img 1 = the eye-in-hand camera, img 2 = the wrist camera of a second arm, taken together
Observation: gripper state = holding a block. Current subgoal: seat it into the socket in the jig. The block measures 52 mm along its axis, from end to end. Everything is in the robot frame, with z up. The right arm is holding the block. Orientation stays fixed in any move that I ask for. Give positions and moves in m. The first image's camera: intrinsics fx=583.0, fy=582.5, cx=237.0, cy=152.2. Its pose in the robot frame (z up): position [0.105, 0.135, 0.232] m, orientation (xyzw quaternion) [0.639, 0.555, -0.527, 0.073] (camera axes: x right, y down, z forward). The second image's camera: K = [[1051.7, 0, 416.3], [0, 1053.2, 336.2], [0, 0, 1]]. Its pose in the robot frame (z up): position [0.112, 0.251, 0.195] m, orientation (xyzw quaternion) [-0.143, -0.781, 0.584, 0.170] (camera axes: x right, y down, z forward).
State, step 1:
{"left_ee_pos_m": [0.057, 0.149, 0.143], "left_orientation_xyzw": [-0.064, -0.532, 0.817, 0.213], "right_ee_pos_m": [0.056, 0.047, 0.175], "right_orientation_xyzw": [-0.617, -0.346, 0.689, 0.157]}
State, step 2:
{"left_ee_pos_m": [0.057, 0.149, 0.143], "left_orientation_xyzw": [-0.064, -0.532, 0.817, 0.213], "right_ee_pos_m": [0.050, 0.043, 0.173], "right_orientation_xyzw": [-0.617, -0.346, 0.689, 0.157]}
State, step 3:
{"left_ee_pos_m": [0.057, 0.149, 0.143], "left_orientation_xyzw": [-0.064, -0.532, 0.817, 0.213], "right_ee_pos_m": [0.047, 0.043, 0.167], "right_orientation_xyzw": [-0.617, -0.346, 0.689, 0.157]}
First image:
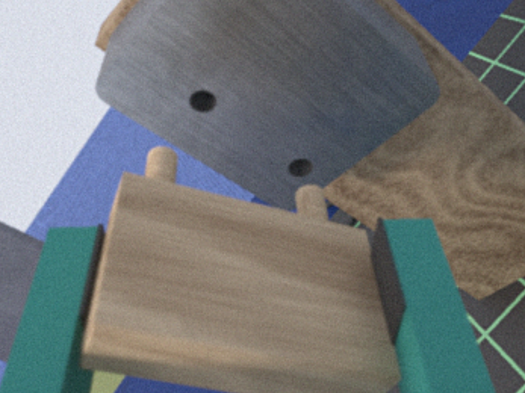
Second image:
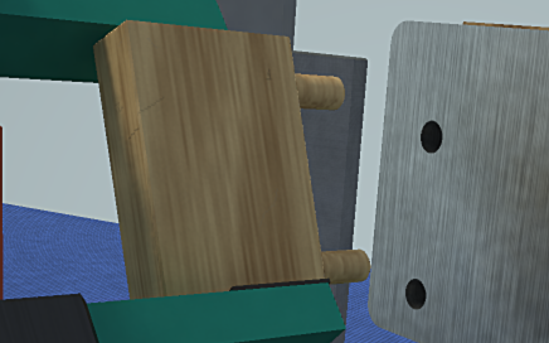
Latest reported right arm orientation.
[-0.617, -0.346, 0.689, 0.157]
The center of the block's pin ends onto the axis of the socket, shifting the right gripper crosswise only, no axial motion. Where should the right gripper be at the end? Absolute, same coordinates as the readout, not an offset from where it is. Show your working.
Now at [0.047, 0.043, 0.167]
Move by [0.001, -0.003, -0.010]
x: 0.047 + 0.001 = 0.048
y: 0.043 - 0.003 = 0.040
z: 0.167 - 0.010 = 0.157
Answer: [0.048, 0.040, 0.157]
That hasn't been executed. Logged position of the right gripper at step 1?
[0.056, 0.047, 0.175]
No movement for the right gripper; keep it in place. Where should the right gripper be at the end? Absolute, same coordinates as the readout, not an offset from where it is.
[0.047, 0.043, 0.167]
